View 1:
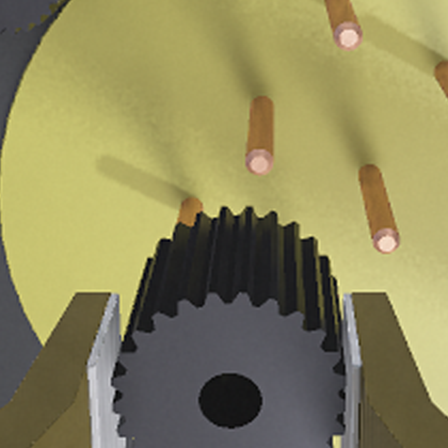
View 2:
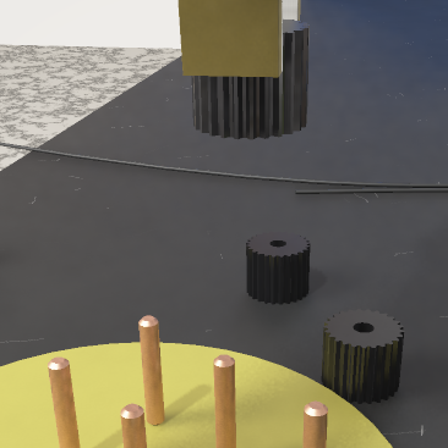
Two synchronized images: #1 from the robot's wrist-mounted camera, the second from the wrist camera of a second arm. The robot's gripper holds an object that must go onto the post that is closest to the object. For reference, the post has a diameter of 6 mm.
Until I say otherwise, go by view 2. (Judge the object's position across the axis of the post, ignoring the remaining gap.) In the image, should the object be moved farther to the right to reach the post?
No
